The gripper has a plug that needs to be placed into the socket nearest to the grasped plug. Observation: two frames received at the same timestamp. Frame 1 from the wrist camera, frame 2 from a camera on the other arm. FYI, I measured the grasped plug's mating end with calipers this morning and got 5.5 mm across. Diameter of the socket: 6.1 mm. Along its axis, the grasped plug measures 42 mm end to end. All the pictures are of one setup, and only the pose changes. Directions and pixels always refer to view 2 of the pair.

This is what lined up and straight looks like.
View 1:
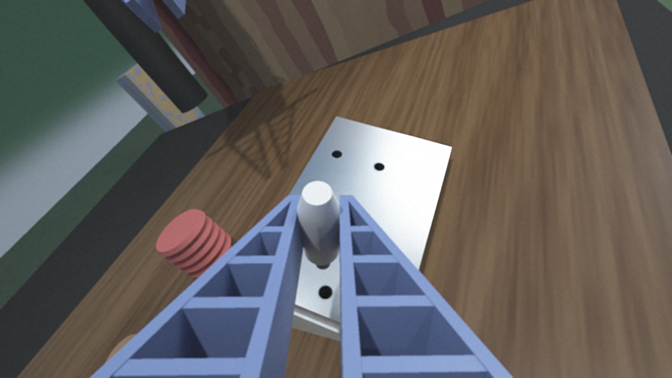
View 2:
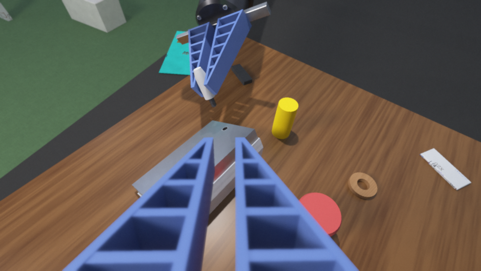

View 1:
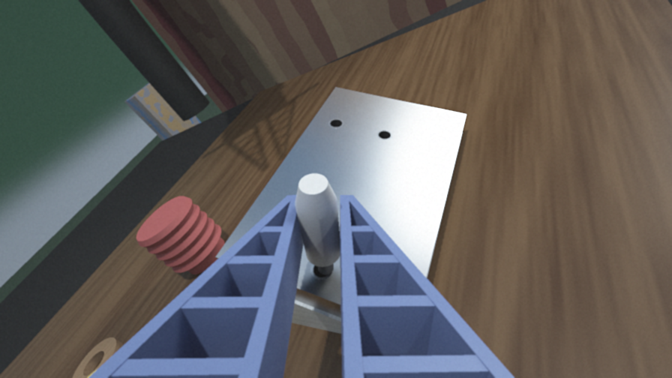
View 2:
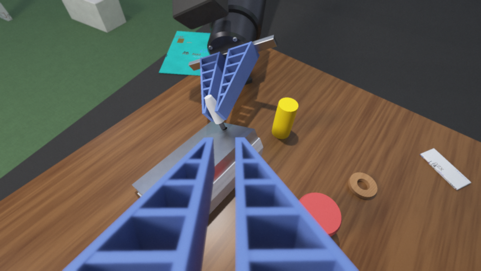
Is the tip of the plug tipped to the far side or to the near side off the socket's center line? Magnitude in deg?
far side, 4 degrees

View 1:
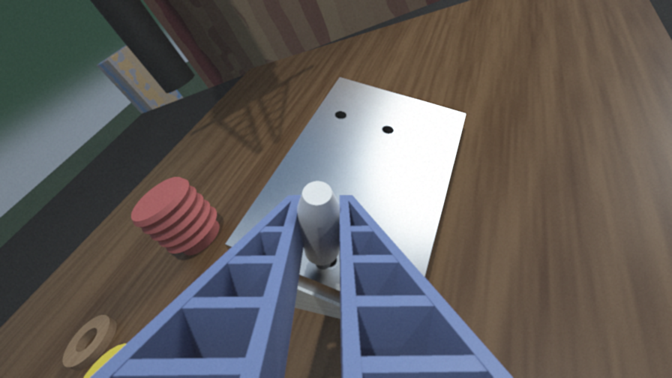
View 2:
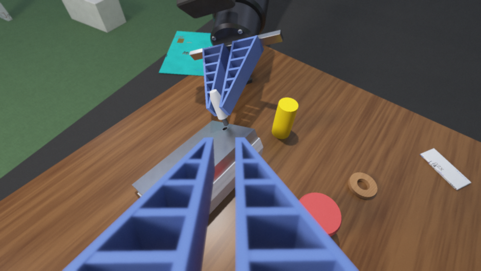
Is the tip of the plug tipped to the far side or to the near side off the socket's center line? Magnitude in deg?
far side, 2 degrees

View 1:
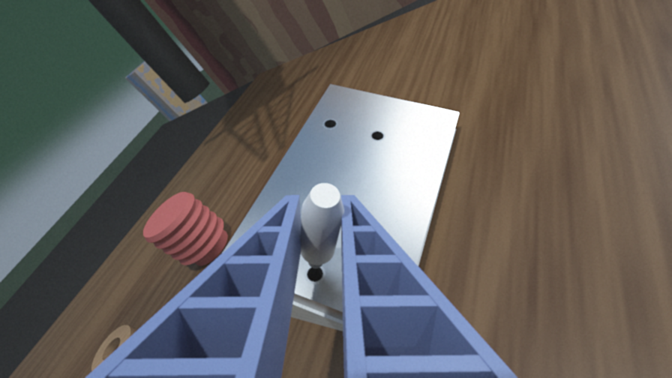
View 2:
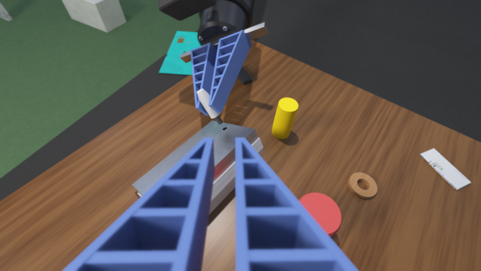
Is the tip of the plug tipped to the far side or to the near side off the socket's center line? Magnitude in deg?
near side, 6 degrees
